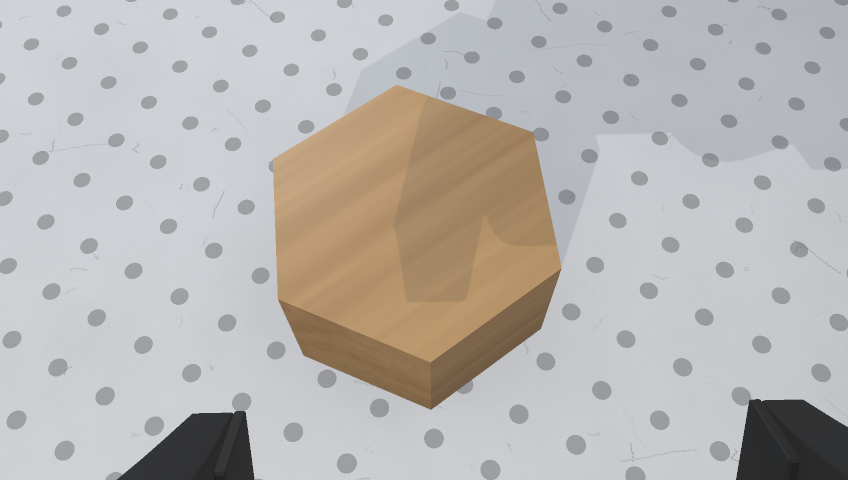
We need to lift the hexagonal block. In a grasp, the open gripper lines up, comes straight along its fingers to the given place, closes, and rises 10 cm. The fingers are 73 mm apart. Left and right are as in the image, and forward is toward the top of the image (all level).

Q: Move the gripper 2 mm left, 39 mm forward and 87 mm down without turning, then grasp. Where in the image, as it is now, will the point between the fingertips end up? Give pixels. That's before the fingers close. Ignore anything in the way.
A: (462, 372)

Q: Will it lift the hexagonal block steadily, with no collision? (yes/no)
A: no

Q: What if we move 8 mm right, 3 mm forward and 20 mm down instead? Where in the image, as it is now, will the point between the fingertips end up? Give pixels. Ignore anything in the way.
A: (531, 460)

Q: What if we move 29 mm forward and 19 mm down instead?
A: (483, 320)

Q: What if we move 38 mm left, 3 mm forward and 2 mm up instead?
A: (242, 427)

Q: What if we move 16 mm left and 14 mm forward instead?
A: (390, 361)

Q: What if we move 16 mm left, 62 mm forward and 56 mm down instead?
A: (405, 247)

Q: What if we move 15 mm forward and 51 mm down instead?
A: (477, 432)
